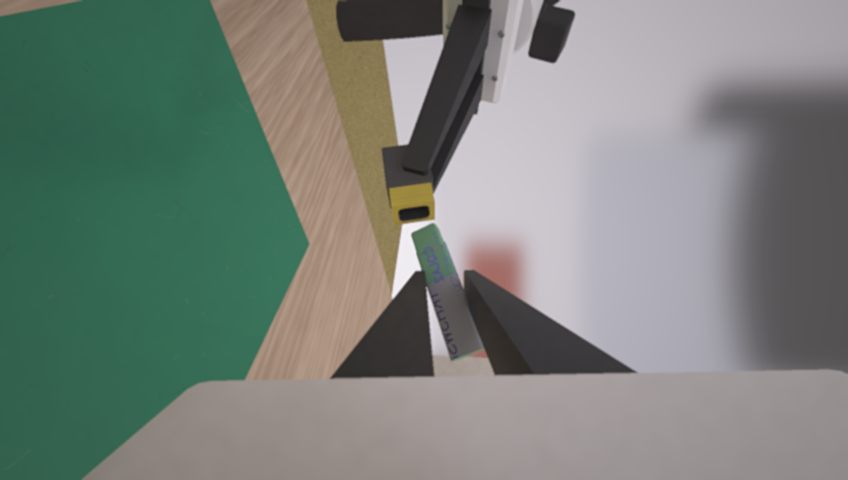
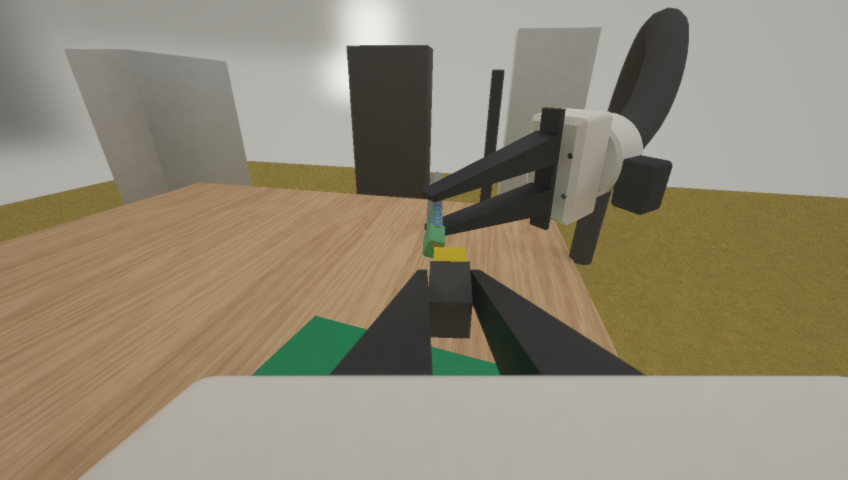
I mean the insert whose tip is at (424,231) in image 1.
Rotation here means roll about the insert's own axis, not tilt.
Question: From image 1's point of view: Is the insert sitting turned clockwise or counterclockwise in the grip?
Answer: Counterclockwise

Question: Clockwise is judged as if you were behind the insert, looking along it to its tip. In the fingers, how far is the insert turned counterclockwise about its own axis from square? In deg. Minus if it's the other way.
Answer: 21
